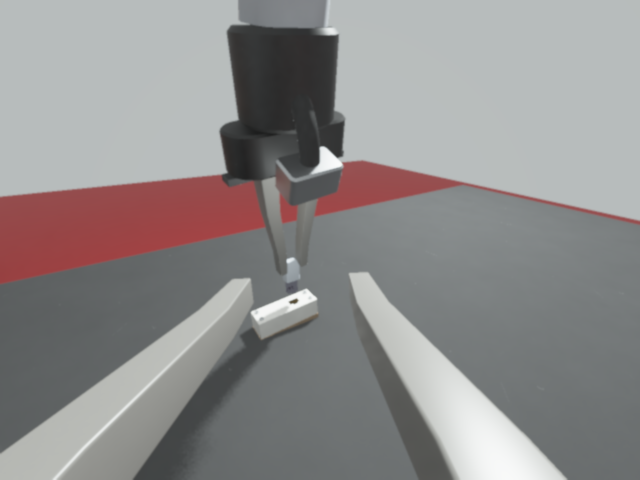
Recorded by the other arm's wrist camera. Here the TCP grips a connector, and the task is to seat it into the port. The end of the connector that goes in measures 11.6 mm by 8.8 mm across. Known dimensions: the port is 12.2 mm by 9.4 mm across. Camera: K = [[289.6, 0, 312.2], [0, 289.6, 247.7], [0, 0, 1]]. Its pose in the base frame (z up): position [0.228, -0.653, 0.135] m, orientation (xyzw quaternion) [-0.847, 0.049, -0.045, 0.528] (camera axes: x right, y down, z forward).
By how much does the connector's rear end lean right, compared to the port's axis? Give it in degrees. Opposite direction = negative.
+2
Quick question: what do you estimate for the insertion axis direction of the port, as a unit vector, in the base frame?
[0.07, 0.03, -1.00]
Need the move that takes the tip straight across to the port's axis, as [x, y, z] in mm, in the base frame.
[1.0, 1.0, 0.1]
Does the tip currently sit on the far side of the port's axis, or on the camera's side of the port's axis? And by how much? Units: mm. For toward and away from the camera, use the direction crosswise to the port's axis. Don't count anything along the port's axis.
1.0 mm to the camera's side
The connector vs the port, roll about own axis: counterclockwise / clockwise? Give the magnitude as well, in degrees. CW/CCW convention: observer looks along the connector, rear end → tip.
Can't tell exactly from this view: probably between 15° clockwise and 22° counterclockwise. I'd look again from closer, or from another side.
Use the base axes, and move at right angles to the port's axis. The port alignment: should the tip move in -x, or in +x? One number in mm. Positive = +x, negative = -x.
+1.0
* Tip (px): (291, 291)
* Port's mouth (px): (293, 301)
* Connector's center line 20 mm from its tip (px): (291, 275)
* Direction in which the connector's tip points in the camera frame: [0.01, 0.93, 0.37]
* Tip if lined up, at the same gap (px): (292, 290)
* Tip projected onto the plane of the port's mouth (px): (292, 301)
